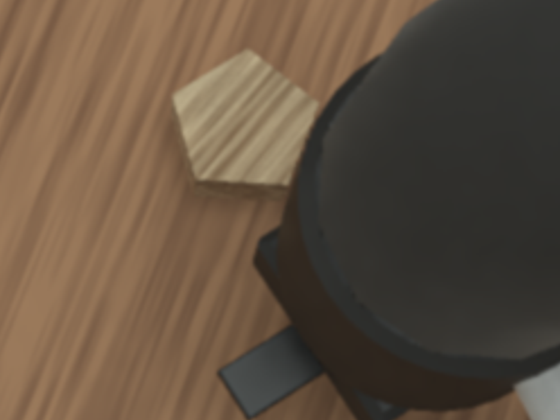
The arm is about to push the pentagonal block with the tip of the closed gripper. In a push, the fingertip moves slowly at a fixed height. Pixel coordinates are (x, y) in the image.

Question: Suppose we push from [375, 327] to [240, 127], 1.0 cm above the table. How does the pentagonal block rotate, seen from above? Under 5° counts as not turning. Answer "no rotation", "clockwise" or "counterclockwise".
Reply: no rotation
